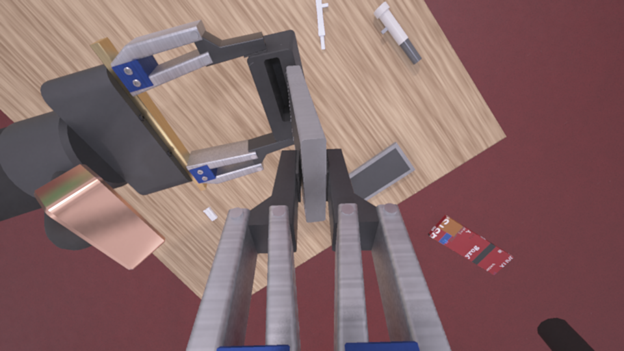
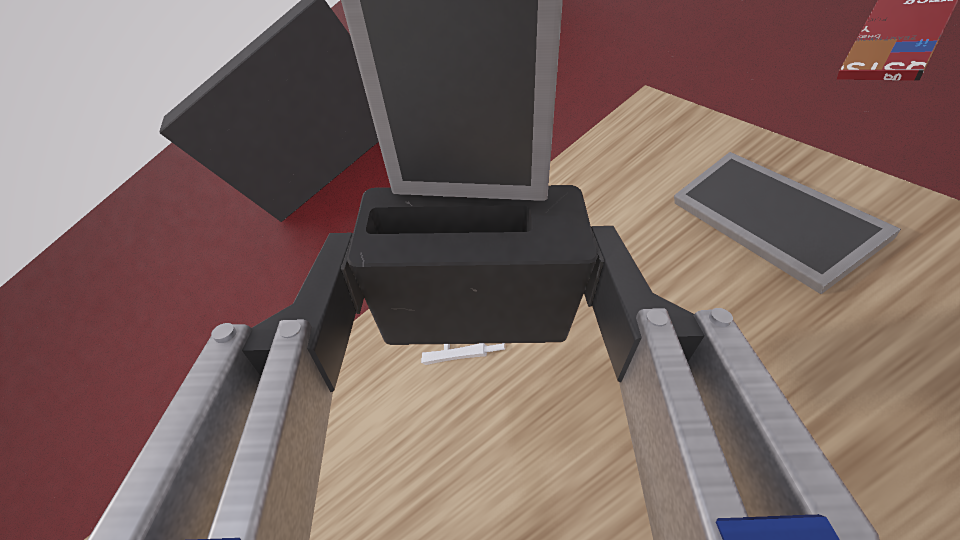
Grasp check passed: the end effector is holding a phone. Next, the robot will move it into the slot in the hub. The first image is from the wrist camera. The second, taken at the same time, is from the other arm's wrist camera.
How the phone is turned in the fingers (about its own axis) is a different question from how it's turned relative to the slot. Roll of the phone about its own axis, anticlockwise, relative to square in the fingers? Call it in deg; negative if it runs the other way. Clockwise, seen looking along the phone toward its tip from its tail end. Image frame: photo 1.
0
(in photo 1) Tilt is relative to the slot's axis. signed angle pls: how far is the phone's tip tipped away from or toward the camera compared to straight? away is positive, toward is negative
+5°
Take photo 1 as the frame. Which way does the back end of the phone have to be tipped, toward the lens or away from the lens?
Away from the lens
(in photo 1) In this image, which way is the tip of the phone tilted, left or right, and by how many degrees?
Left, 6 degrees
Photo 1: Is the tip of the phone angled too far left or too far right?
Too far left
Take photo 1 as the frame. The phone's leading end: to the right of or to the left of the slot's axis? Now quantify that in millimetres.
right, 11.4 mm
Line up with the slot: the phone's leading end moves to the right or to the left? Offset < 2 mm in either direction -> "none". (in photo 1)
left
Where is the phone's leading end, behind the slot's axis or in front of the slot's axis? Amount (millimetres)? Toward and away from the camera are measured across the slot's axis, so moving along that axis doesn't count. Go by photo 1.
behind, 2.2 mm
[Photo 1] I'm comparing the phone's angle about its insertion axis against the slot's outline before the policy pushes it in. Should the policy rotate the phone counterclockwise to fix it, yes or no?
Yes.
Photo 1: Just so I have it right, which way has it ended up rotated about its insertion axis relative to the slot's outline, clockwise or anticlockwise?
Clockwise
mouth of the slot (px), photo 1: (281, 92)
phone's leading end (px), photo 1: (295, 99)
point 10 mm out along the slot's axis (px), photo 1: (280, 98)
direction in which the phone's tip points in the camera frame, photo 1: [-0.14, -0.62, 0.77]
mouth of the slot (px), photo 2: (449, 219)
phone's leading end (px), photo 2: (469, 188)
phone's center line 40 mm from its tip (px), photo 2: (455, 44)
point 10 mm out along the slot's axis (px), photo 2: (447, 194)
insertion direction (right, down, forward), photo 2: [0.01, 0.60, 0.80]
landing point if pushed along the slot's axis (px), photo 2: (469, 196)
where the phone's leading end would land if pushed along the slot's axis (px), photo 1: (295, 97)
